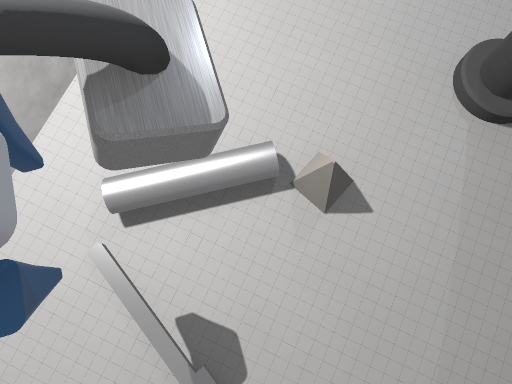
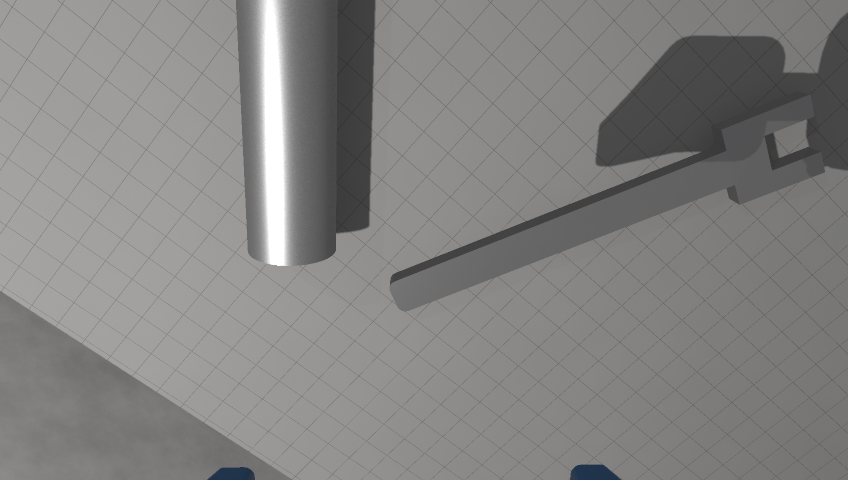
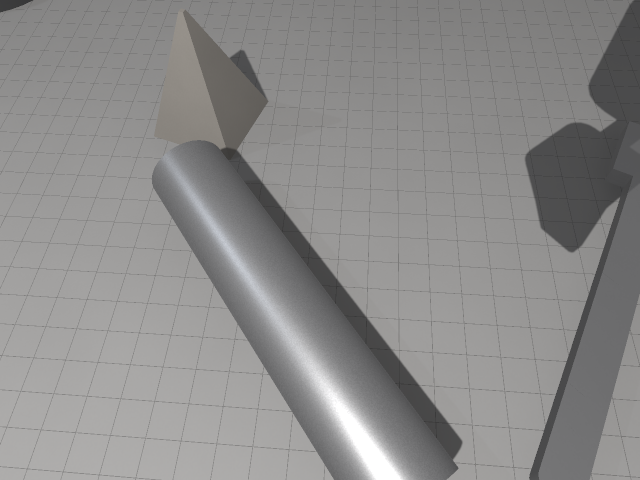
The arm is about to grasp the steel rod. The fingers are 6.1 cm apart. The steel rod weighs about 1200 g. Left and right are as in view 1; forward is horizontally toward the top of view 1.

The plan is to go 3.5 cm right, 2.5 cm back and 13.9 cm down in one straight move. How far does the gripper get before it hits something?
All the way
